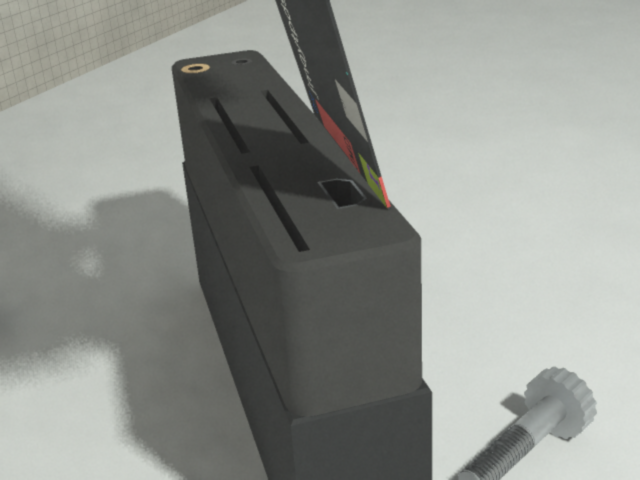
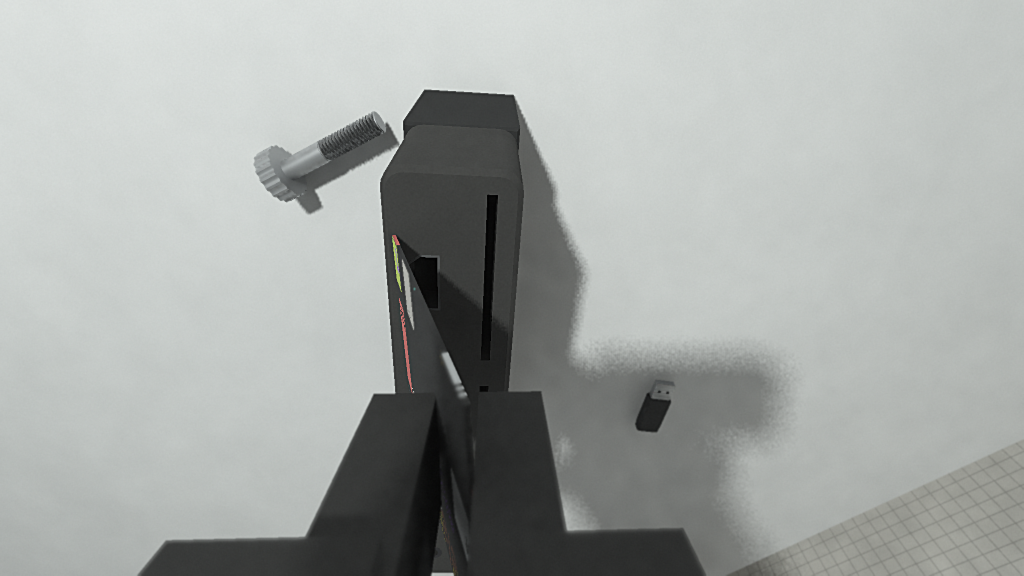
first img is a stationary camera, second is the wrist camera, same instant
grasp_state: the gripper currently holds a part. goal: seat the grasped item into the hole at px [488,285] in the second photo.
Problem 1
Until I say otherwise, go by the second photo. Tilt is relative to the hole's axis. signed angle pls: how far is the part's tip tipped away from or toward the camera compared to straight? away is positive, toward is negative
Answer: +13°

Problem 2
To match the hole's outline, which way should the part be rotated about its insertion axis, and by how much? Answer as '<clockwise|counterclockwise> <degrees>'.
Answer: clockwise 3

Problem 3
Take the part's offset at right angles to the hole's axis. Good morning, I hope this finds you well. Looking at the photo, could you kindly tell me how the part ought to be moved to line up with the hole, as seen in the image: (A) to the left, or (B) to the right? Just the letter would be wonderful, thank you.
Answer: B

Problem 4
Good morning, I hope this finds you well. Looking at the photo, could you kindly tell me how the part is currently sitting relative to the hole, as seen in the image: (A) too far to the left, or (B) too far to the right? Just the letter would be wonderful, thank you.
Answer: A

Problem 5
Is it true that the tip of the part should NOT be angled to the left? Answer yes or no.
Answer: yes

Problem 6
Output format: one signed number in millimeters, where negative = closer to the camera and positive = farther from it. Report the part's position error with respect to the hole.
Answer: 14

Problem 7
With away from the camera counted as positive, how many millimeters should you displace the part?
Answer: -14 mm

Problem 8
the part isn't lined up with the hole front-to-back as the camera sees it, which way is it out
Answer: back, away from the camera
